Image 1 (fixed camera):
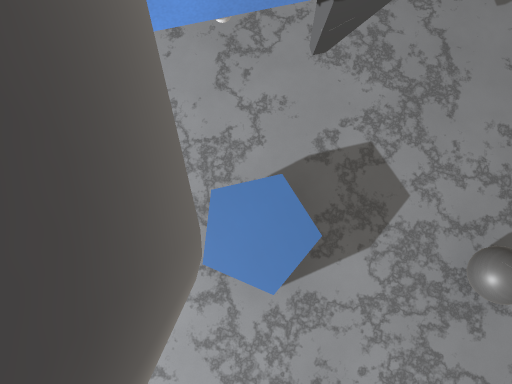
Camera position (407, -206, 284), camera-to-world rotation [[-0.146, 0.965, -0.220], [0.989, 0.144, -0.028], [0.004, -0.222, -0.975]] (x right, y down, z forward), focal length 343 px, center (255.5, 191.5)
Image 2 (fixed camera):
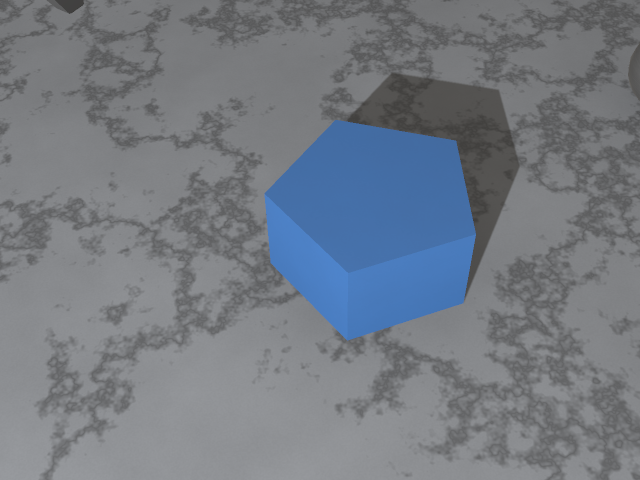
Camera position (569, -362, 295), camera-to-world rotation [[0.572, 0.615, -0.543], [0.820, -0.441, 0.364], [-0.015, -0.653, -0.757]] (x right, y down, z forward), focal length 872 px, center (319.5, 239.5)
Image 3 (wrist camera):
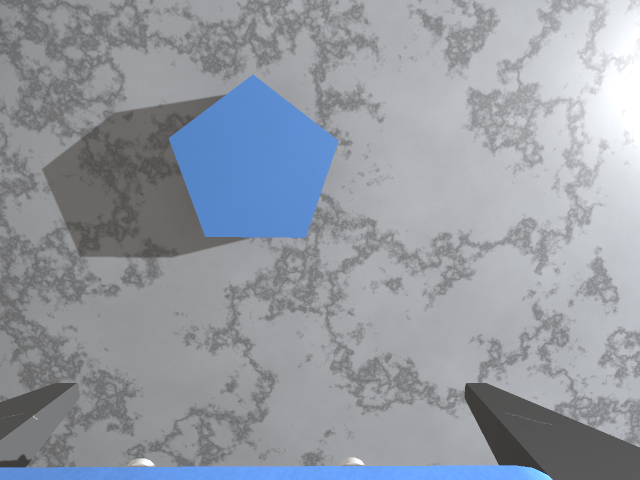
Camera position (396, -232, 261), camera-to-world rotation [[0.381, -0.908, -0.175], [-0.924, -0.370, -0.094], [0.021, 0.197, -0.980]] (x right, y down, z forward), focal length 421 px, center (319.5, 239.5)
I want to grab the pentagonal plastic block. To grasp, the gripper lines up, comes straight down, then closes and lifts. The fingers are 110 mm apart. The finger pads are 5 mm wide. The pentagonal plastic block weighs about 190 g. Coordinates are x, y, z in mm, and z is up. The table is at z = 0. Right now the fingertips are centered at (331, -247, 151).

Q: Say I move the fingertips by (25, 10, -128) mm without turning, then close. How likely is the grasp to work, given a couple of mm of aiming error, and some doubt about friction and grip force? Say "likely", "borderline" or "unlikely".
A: unlikely

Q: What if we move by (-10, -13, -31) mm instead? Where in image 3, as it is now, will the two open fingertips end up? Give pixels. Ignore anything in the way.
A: (153, 378) and (453, 379)

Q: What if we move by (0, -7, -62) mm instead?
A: (173, 316) and (428, 317)

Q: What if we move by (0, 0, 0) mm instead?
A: (77, 389) and (463, 389)

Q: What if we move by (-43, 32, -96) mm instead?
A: (95, 338) and (308, 338)

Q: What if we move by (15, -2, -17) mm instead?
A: (127, 321) and (472, 323)

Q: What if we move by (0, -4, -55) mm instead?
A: (161, 320) and (427, 321)
